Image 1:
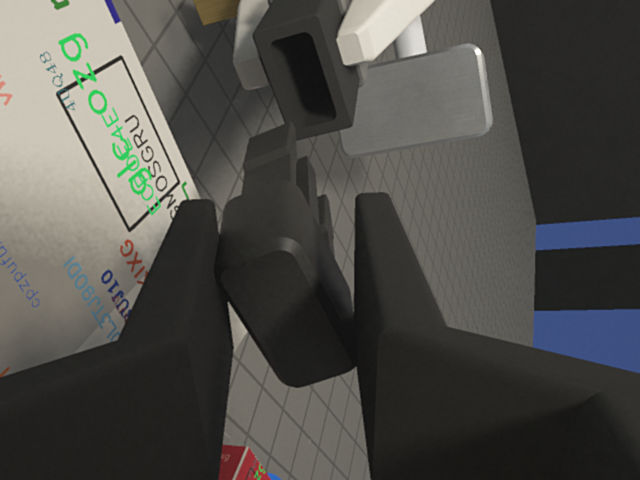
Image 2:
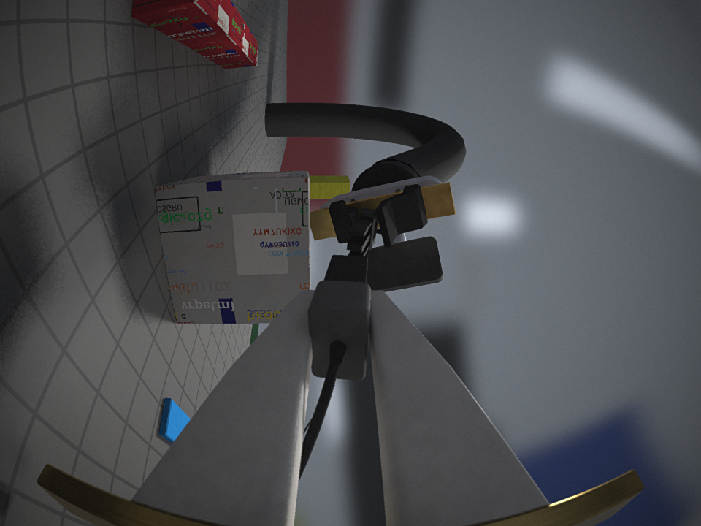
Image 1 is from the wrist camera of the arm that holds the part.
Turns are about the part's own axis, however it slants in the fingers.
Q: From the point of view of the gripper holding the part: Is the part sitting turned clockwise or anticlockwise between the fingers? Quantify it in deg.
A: Anticlockwise, 21°
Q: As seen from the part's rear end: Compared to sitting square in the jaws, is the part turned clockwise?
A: No
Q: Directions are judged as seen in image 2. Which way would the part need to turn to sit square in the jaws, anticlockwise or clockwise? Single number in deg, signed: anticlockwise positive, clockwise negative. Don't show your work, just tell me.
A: 21
